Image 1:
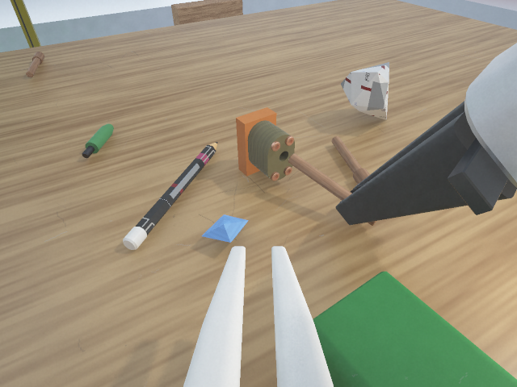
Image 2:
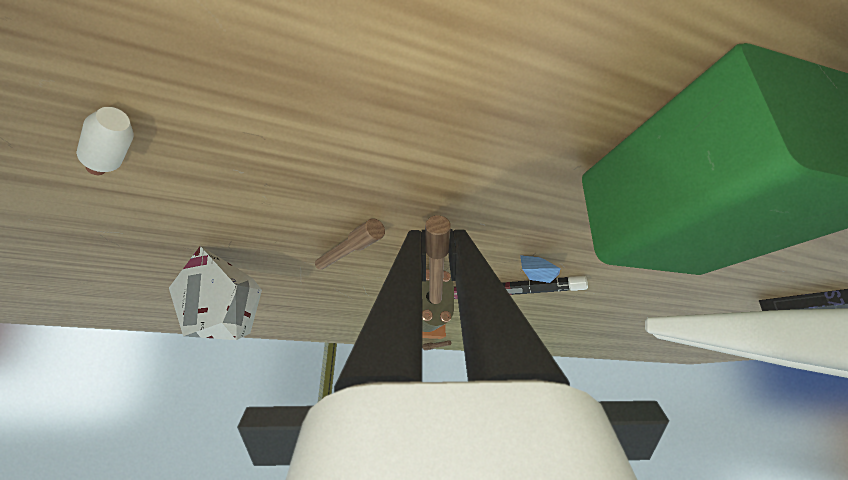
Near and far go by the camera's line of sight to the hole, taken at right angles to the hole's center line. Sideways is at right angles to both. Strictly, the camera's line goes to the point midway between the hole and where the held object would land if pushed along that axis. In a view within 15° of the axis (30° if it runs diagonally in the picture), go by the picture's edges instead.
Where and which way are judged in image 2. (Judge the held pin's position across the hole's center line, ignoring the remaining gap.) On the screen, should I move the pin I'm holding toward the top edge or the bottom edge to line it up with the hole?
top
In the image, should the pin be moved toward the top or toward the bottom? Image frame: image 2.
Top
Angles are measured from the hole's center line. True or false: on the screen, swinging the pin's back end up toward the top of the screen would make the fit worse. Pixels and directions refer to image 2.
True
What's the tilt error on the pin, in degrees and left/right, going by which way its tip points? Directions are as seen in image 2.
14° right
